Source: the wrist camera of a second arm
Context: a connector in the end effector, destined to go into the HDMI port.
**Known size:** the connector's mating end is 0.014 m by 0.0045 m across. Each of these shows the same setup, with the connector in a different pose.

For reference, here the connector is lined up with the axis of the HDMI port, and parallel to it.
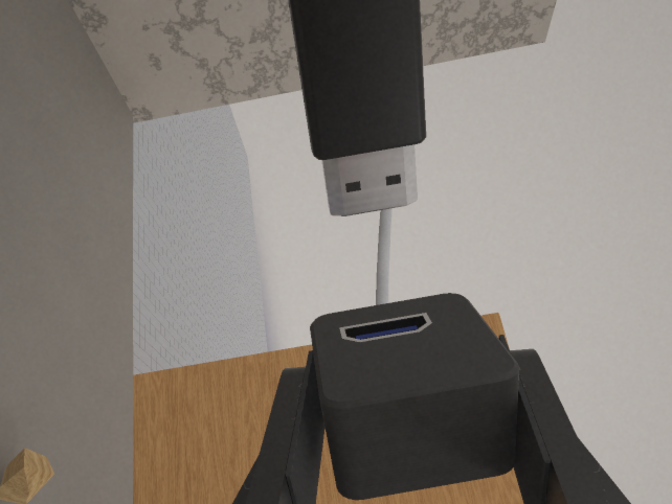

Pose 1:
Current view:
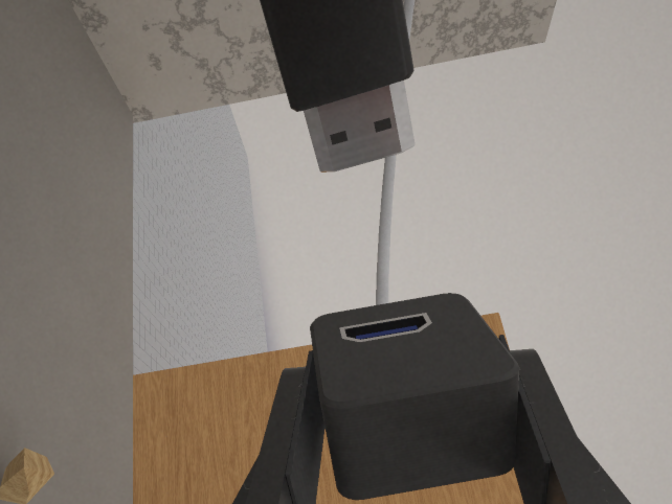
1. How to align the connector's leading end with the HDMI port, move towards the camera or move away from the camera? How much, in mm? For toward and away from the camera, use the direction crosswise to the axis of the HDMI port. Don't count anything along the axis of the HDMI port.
Away, 4.3 mm
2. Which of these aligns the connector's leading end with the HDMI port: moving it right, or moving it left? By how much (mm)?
Right, 0.2 mm
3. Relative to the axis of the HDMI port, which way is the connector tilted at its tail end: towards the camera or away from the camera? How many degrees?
Towards, 2.7°
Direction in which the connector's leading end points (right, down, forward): [0.26, 0.79, 0.55]

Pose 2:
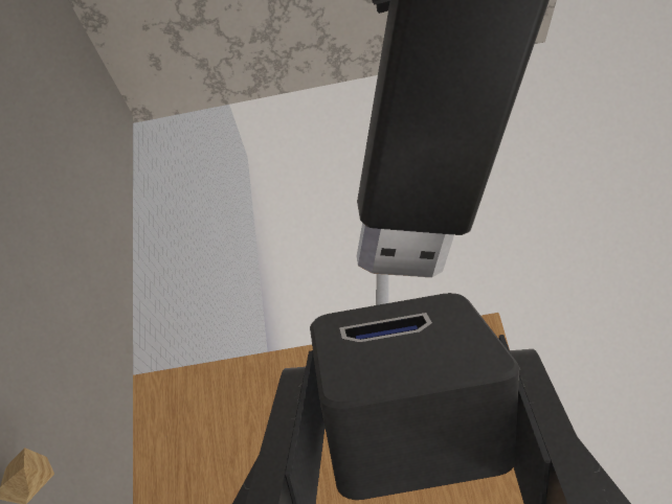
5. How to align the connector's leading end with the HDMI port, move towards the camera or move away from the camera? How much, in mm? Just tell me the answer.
Away, 3.4 mm
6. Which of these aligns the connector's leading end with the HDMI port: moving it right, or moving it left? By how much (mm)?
Left, 3.3 mm
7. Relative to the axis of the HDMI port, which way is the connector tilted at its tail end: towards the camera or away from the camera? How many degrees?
Towards, 13.2°
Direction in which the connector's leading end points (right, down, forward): [-0.12, 0.69, 0.71]

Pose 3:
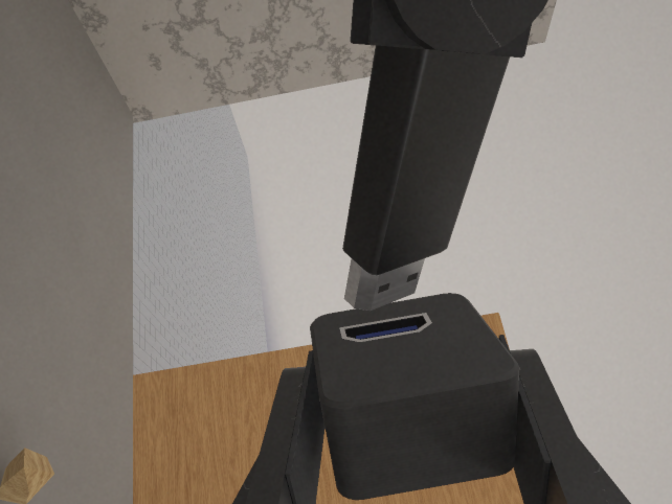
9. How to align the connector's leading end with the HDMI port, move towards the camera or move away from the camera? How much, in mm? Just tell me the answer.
Away, 2.1 mm
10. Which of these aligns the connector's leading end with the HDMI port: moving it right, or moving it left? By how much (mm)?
Left, 0.3 mm
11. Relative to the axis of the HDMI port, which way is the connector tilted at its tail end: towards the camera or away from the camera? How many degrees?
Towards, 14.7°
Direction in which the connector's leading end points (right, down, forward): [-0.12, 0.68, 0.73]

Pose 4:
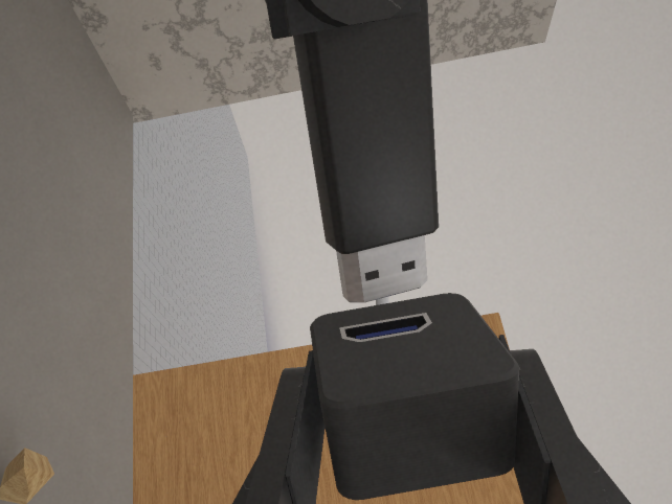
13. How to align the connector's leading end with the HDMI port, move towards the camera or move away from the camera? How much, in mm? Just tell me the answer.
Away, 4.5 mm
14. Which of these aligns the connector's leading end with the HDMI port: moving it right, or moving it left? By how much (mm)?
Left, 0.9 mm
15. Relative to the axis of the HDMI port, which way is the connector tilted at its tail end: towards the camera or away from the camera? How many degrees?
Away, 1.5°
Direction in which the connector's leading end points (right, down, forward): [0.15, 0.85, 0.50]

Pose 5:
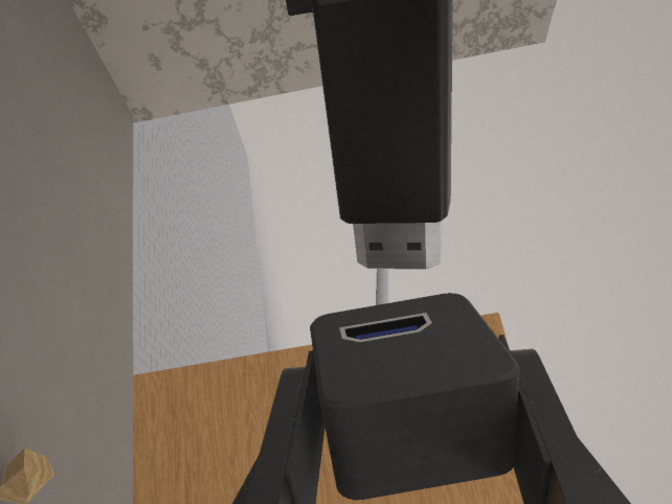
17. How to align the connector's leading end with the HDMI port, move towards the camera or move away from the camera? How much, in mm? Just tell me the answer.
Towards, 0.5 mm
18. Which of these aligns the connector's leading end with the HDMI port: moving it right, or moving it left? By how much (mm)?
Left, 3.2 mm
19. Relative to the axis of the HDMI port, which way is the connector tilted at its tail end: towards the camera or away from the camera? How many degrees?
Towards, 8.6°
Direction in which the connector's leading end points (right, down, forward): [0.13, 0.75, 0.65]

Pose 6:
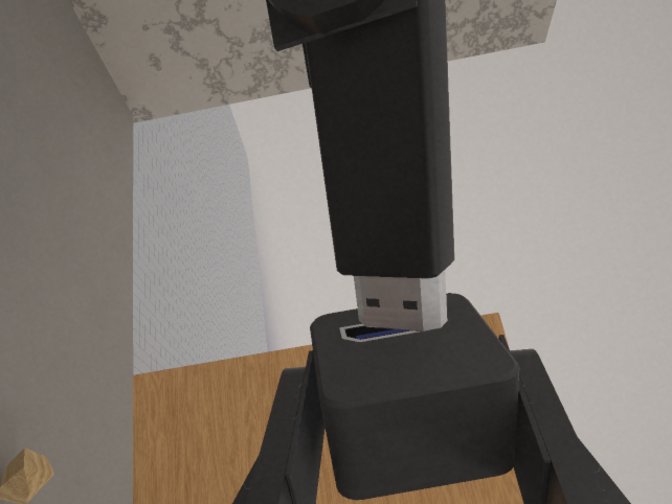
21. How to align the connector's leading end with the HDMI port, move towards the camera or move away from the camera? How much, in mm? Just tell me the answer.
Away, 10.4 mm
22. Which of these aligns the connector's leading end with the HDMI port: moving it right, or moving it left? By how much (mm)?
Left, 2.3 mm
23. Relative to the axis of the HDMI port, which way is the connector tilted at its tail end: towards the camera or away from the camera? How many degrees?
Away, 4.8°
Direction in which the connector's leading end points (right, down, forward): [0.14, 0.88, 0.45]

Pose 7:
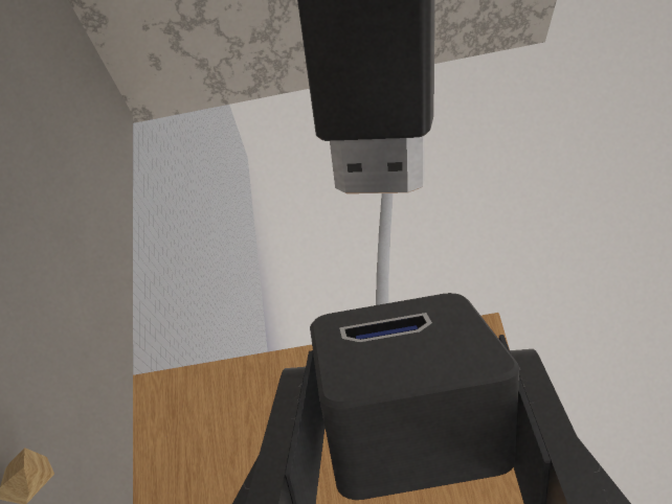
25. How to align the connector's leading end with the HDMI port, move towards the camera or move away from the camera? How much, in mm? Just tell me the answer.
Towards, 1.8 mm
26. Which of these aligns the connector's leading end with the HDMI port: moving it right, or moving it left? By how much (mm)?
Left, 1.1 mm
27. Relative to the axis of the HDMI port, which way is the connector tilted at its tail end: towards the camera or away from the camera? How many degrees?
Towards, 11.4°
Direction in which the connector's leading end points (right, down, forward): [0.12, 0.72, 0.69]
